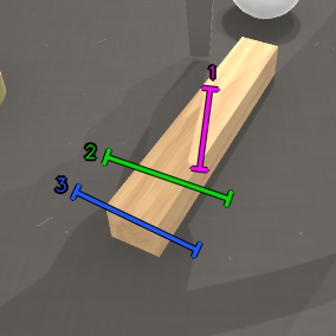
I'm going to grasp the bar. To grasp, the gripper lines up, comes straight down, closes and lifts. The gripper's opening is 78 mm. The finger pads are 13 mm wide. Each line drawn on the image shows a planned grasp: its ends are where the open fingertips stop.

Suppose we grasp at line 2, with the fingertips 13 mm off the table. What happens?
It's held firmly, and lifts cleanly.
